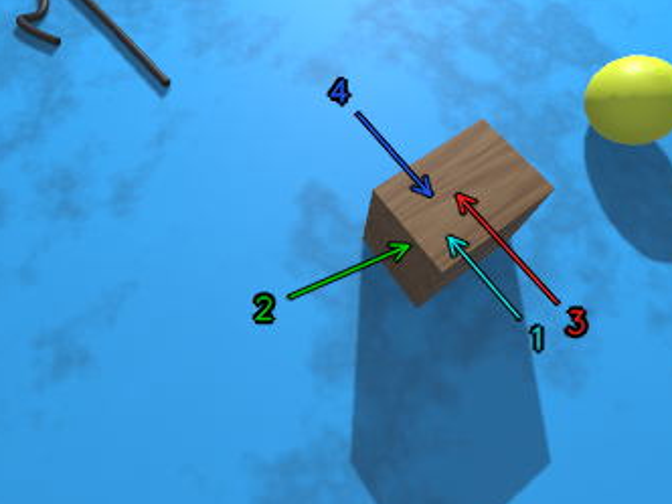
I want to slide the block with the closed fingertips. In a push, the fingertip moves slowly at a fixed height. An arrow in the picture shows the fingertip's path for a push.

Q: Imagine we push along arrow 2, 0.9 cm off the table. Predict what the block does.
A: It slides along with almost no turn.
